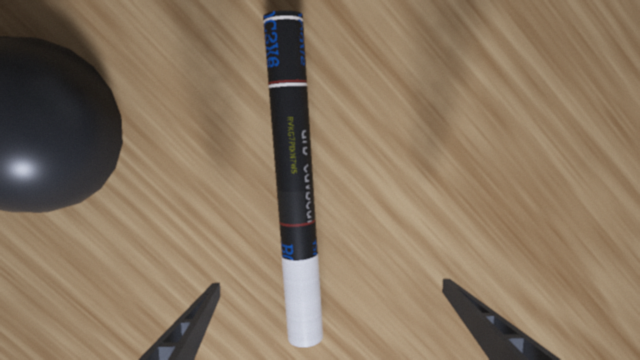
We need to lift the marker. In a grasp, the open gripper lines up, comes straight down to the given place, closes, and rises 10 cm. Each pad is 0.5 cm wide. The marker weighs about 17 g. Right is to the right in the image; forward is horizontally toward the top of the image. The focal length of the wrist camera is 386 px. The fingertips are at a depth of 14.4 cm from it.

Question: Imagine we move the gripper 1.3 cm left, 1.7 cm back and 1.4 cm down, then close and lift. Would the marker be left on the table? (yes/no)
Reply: yes
